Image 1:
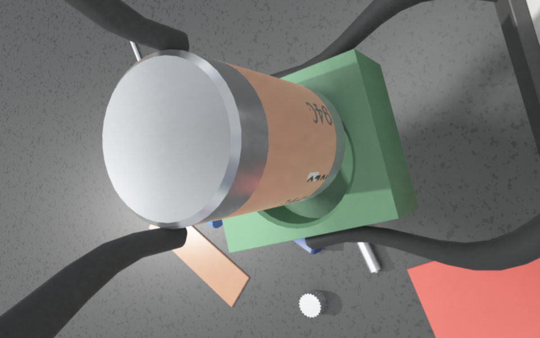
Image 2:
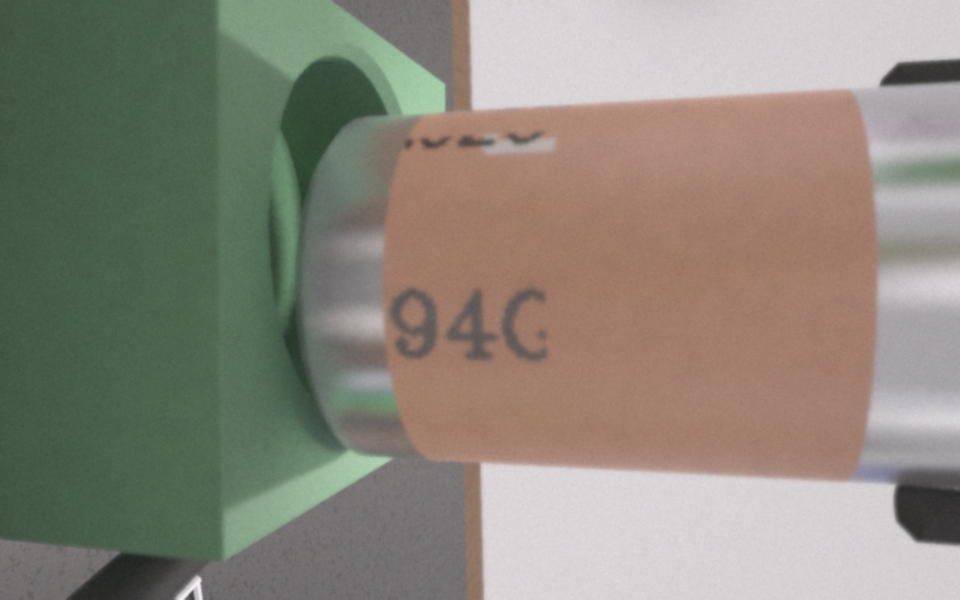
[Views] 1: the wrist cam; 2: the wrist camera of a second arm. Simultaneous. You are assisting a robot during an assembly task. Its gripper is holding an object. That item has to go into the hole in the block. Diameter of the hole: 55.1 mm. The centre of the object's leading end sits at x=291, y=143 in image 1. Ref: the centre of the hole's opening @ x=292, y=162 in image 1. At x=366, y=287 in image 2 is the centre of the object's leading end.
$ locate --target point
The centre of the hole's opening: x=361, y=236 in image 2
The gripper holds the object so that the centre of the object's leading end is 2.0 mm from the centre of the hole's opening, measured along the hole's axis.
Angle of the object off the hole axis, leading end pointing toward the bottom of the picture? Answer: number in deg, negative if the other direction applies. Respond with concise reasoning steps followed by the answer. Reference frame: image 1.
Leading end at x=291, y=143
50 mm back along its center line: x=228, y=141
If it were straight, that would be at x=228, y=140
The difference has a component of 1.2 px toward the bottom of the picture
At about 2.89 px/mm, that's 1.2 / 2.89 = 0.4 mm
Its rear end leans asin(0.4 / 50) = 0° that way
Answer: 0
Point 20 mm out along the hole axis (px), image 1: x=270, y=163
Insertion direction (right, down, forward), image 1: [0.48, -0.03, 0.88]
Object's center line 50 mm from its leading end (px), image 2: x=703, y=286
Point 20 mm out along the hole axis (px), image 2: x=484, y=234
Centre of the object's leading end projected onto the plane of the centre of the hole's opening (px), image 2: x=354, y=287
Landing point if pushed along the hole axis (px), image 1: x=293, y=143
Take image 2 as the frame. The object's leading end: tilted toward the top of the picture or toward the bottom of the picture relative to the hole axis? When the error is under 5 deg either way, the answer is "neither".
neither
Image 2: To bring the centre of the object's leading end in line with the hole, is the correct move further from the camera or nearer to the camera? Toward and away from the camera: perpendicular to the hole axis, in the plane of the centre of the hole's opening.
Further
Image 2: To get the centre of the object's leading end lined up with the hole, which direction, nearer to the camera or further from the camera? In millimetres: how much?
Further, 3.0 mm
